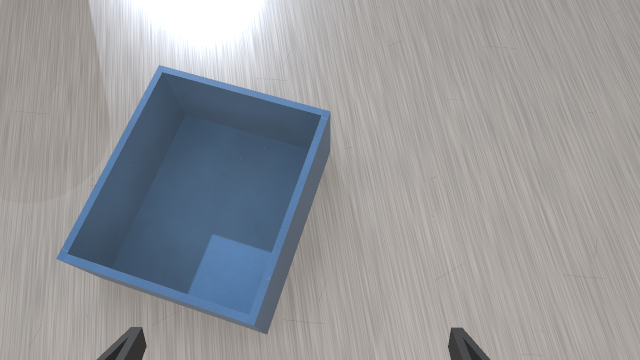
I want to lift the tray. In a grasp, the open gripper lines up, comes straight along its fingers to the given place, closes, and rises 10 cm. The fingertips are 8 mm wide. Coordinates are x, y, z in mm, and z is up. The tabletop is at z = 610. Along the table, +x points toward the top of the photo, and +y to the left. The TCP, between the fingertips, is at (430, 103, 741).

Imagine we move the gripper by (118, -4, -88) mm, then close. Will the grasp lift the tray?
Yes

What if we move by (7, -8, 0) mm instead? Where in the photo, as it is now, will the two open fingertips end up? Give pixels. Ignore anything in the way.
(171, 314) and (472, 314)

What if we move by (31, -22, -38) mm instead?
(240, 265) and (474, 265)
